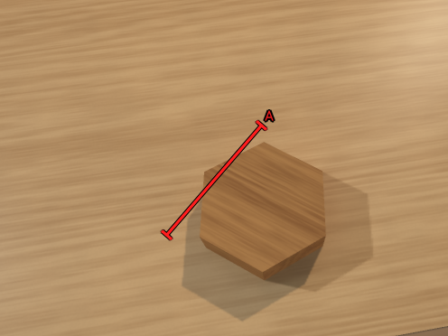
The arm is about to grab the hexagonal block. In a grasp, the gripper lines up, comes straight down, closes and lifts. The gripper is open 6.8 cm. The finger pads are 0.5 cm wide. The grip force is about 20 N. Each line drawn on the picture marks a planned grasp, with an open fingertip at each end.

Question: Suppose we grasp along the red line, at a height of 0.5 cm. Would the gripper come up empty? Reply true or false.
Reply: true
